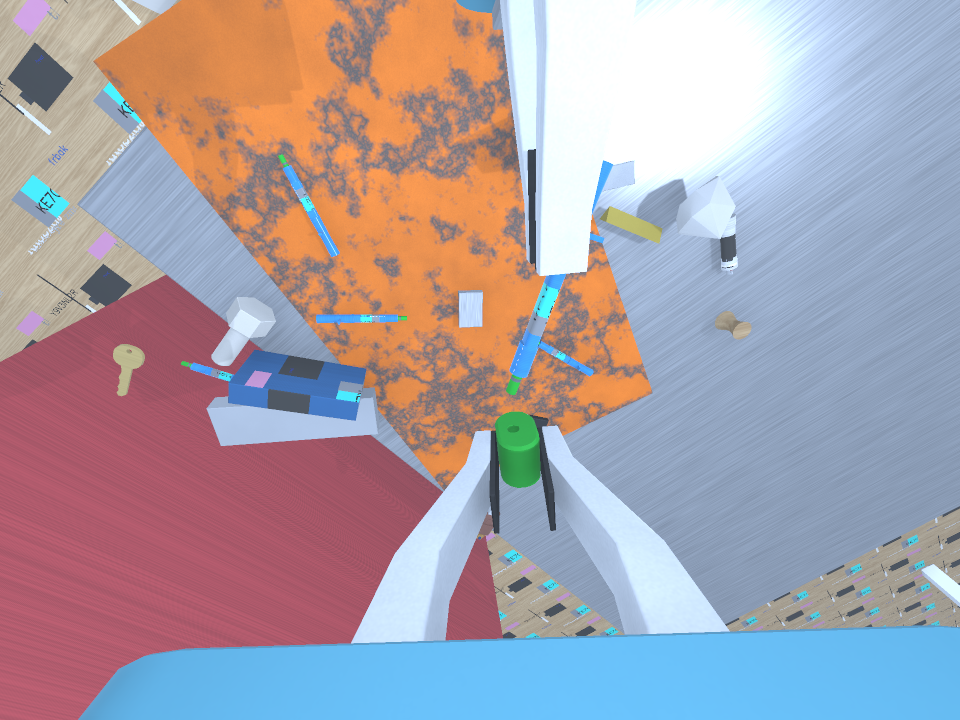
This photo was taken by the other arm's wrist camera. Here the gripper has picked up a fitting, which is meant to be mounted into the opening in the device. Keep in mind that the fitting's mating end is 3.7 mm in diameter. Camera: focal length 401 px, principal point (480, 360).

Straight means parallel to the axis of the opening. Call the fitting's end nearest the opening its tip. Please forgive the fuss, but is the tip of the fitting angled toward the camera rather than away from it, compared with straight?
Yes

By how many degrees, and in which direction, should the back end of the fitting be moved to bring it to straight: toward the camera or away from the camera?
3°, toward the camera

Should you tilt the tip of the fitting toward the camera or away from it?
away

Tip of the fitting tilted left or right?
Left

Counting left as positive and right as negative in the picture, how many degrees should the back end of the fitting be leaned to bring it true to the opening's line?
23°

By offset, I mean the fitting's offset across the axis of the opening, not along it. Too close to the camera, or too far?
Too far.

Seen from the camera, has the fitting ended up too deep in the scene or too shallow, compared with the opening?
Too deep
